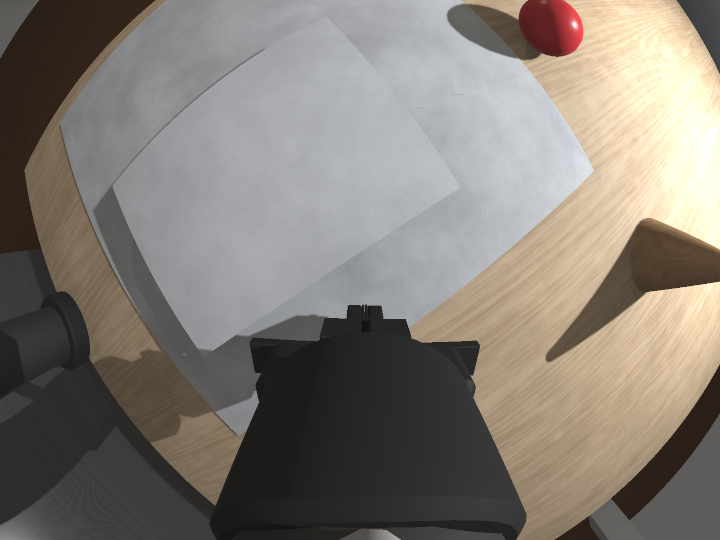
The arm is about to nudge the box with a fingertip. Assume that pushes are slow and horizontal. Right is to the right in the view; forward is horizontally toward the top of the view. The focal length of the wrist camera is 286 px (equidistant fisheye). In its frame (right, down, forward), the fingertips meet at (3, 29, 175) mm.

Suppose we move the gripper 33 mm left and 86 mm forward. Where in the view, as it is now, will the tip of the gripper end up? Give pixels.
(308, 176)

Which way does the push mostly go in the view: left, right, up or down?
up

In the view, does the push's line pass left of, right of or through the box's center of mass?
Right of it

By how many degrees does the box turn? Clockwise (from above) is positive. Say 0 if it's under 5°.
-18

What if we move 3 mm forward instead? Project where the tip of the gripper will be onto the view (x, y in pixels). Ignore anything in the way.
(364, 312)

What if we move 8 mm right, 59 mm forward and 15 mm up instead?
(378, 218)

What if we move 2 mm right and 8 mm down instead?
(367, 313)

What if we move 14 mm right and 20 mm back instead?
(386, 347)

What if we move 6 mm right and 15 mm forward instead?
(374, 293)
